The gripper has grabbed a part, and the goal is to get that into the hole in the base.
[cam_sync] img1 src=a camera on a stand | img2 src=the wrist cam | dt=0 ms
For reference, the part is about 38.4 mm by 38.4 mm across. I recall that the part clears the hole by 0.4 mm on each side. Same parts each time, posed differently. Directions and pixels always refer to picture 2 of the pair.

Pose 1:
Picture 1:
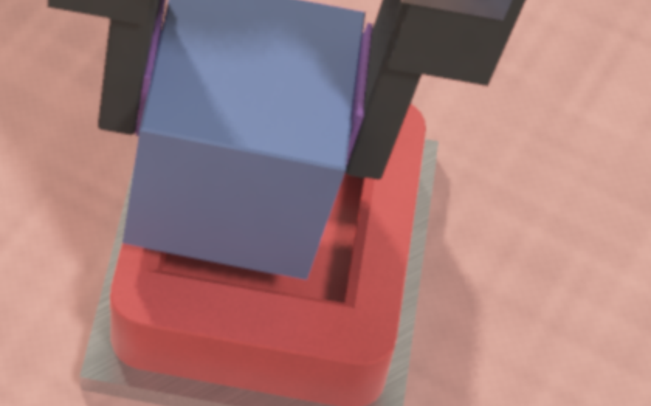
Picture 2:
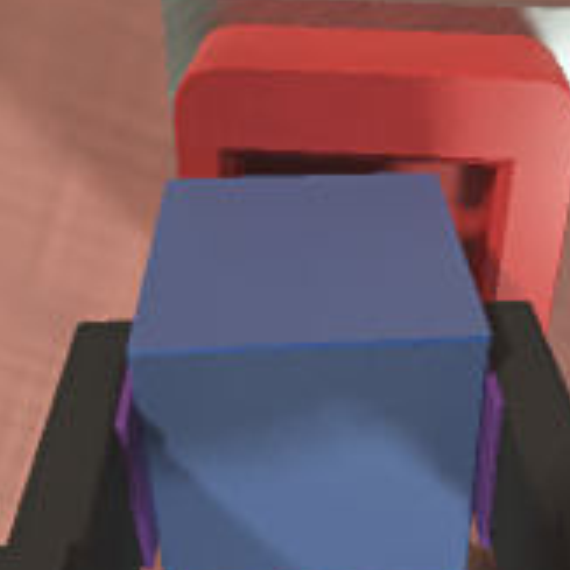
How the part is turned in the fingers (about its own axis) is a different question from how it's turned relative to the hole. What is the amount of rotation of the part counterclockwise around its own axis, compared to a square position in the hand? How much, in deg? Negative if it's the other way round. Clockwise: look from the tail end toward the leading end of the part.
-1

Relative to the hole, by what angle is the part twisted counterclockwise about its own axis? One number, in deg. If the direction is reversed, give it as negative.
2

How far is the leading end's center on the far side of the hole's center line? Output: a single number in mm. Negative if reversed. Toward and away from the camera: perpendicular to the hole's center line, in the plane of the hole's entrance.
0

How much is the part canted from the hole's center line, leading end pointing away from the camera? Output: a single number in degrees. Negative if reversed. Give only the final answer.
0

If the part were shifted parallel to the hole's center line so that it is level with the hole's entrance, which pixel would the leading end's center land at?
(307, 275)

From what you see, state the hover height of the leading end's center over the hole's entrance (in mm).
3 mm

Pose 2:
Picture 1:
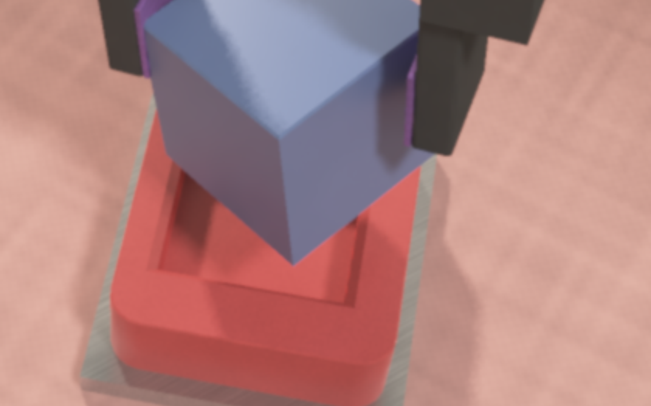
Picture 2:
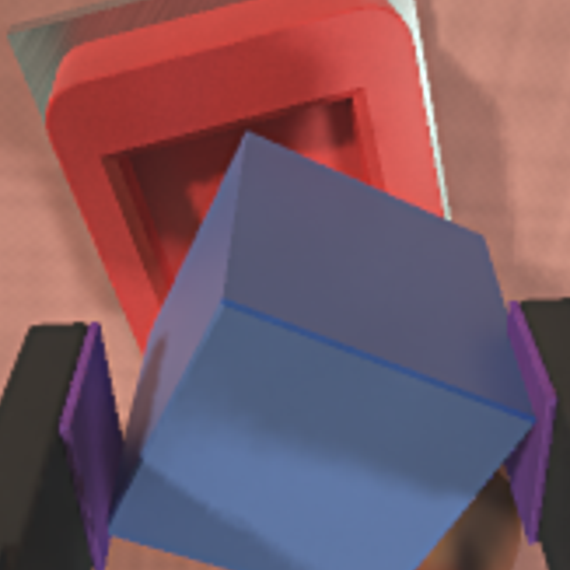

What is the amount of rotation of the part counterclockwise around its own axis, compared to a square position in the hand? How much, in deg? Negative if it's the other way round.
-28

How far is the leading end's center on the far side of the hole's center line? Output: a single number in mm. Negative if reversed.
-1

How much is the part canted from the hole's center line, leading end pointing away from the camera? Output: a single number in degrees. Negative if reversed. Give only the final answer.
0

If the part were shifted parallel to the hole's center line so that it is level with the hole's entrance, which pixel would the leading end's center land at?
(297, 226)

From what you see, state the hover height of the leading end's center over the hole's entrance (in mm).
19 mm

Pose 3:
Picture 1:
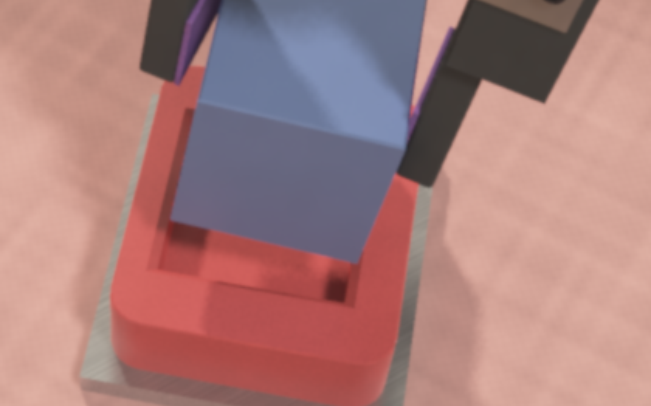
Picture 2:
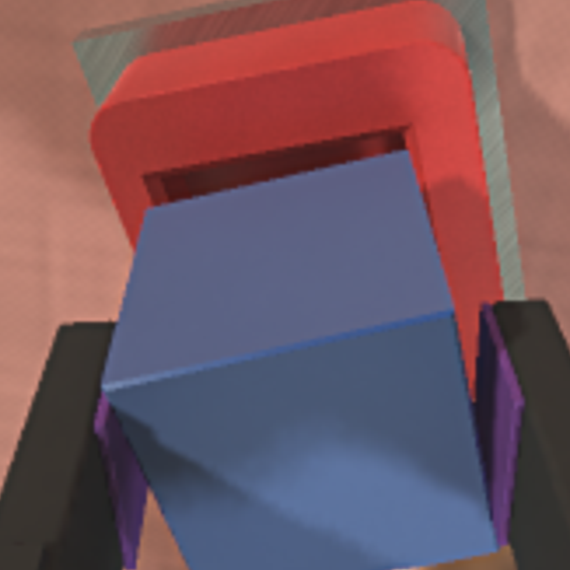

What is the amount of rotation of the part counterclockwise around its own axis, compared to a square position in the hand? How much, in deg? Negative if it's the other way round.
11

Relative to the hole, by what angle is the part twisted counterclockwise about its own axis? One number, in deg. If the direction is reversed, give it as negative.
0

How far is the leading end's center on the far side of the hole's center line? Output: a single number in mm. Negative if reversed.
-3

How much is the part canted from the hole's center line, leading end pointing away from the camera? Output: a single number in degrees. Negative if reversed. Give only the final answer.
2

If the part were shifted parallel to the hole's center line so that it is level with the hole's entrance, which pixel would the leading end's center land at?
(312, 251)

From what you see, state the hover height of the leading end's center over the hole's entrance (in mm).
10 mm

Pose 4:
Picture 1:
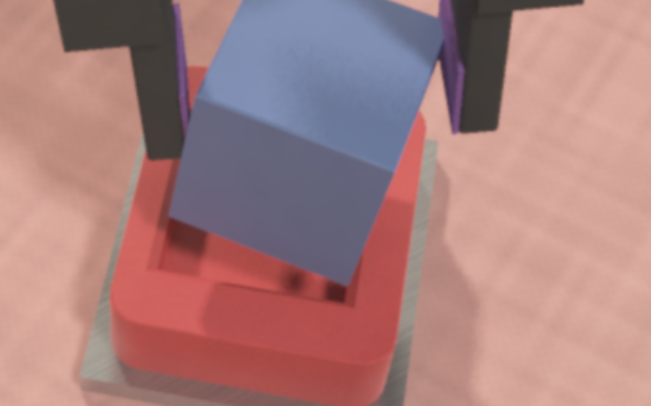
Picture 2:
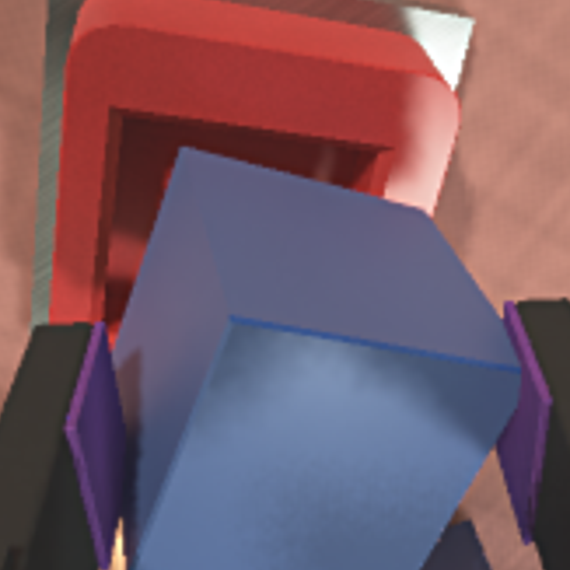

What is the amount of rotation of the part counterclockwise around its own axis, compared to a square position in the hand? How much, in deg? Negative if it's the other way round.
-24

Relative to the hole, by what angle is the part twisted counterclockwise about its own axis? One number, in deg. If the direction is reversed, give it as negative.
-10

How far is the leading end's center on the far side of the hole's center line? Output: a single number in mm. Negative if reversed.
1

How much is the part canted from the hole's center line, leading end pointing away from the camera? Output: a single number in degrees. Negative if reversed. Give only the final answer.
-1

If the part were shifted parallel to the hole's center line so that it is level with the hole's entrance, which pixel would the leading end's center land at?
(259, 254)

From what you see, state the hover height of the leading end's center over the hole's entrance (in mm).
10 mm

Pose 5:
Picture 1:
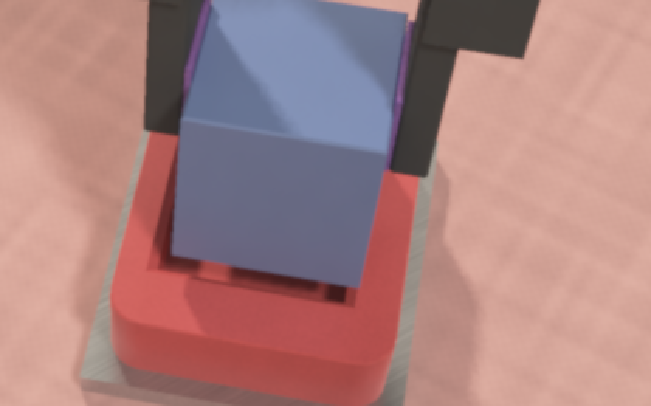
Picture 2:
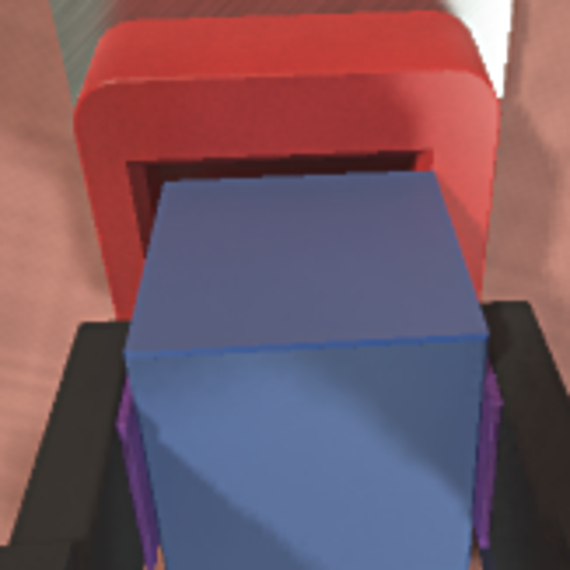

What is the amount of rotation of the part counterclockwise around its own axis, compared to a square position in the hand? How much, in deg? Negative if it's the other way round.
0

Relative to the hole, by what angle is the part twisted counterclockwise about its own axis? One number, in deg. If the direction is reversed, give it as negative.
0

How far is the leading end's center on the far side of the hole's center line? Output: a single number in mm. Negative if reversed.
1

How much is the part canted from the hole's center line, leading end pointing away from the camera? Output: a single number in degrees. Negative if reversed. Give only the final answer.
7

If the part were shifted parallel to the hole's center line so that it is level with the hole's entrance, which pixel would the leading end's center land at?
(305, 277)

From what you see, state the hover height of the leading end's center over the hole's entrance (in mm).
2 mm

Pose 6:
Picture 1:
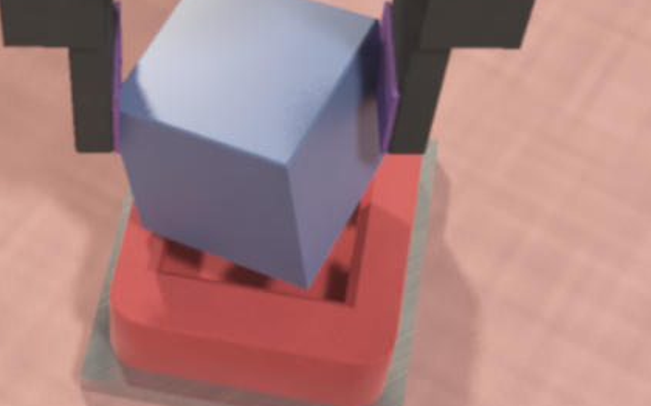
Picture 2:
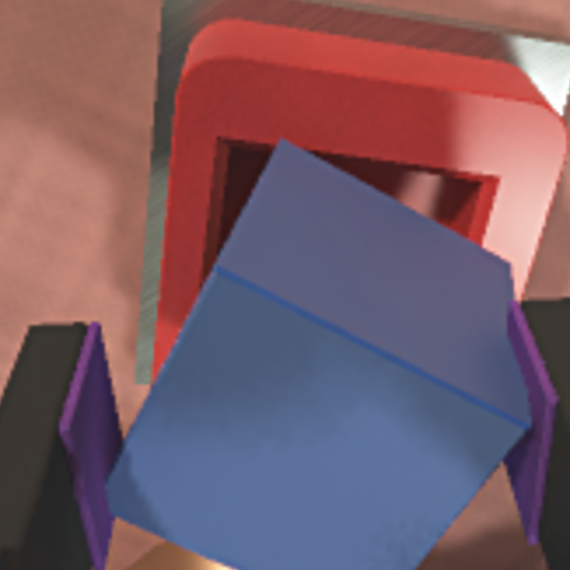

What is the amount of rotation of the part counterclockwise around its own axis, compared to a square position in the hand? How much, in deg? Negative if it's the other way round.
-29

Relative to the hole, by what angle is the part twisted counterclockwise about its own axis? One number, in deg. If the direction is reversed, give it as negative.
-18

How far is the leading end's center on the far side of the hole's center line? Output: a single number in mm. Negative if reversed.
0

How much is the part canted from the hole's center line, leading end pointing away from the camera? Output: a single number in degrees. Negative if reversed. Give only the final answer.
3

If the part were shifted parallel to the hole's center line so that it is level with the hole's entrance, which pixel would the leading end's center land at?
(335, 282)

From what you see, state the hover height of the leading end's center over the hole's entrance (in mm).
5 mm
